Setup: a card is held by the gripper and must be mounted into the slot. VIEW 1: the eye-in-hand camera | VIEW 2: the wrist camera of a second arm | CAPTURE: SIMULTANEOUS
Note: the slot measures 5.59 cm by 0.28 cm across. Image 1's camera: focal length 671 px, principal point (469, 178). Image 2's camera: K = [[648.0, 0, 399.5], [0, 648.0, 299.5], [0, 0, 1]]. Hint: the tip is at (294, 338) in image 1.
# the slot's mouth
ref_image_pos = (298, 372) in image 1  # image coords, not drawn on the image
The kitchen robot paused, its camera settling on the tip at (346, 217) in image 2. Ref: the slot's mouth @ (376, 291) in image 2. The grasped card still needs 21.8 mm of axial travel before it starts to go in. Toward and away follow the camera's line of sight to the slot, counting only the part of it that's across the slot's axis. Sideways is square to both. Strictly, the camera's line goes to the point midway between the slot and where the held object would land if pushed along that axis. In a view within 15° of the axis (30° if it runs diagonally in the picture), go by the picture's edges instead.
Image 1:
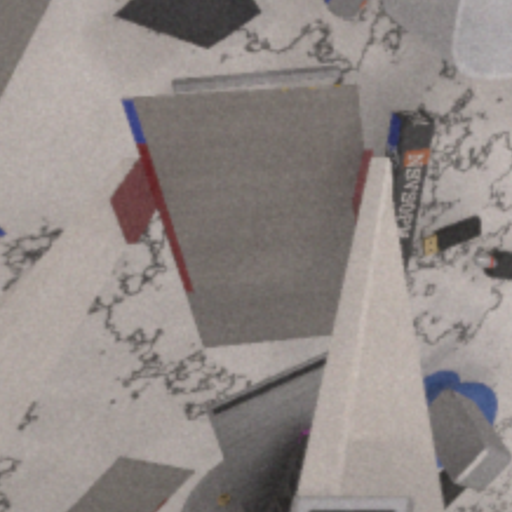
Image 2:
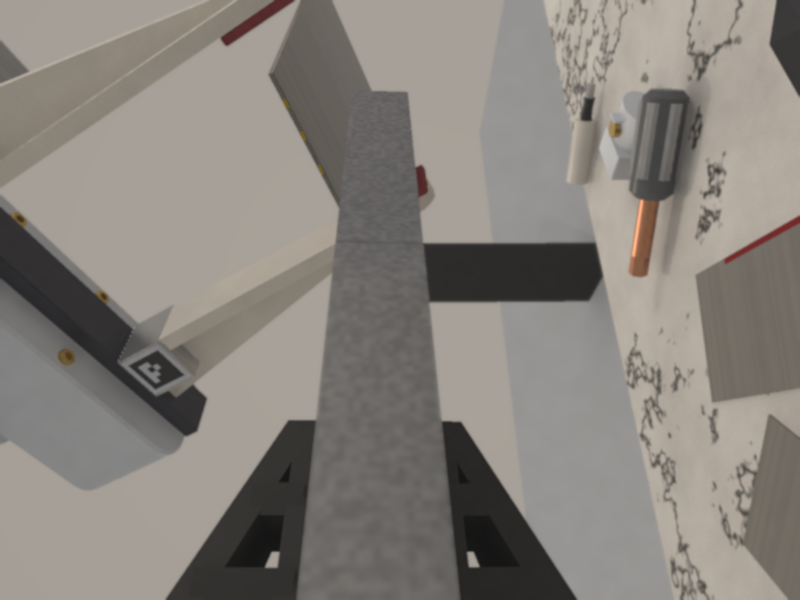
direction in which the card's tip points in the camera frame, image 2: [0.02, 0.60, -0.80]

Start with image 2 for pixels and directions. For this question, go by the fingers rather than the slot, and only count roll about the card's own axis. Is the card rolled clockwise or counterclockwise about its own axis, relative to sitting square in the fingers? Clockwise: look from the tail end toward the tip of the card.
counterclockwise
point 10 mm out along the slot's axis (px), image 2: (376, 255)
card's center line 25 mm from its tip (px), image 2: (351, 157)

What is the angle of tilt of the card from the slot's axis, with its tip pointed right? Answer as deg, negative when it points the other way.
0
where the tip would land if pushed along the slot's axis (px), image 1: (304, 383)
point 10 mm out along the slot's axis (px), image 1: (293, 352)
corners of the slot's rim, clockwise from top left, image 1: (212, 407), (372, 334), (375, 339), (214, 414)

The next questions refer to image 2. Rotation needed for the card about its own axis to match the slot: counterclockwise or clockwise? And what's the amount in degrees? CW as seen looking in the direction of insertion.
24° counterclockwise
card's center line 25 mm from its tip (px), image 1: (281, 279)

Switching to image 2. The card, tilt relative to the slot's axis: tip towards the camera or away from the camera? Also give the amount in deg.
0°
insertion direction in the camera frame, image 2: [0.02, 0.59, -0.81]
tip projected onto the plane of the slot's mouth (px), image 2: (339, 290)

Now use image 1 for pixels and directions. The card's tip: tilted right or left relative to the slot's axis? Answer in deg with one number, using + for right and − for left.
0
